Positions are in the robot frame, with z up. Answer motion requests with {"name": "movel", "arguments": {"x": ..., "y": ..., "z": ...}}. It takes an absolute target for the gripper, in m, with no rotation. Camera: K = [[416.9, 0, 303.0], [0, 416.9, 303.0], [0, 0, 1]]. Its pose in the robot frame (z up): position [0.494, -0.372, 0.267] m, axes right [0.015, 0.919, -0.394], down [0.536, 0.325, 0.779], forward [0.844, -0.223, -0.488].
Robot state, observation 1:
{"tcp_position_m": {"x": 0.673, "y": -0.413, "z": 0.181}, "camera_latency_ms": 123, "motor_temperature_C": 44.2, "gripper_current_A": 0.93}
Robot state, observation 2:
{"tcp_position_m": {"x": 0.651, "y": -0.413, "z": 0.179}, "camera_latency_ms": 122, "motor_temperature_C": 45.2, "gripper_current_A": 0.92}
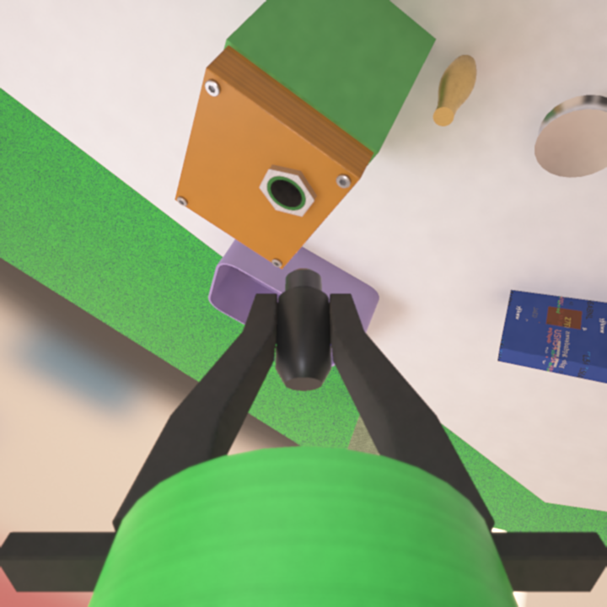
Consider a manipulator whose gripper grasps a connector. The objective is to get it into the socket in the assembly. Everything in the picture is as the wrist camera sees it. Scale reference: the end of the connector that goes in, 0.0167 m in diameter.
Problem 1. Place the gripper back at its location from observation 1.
{"name": "movel", "arguments": {"x": 0.673, "y": -0.413, "z": 0.181}}
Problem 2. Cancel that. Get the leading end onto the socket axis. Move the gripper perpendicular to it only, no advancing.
{"name": "movel", "arguments": {"x": 0.641, "y": -0.438, "z": 0.179}}
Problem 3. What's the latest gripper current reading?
0.92 A
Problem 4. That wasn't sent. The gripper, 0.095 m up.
{"name": "movel", "arguments": {"x": 0.651, "y": -0.413, "z": 0.274}}
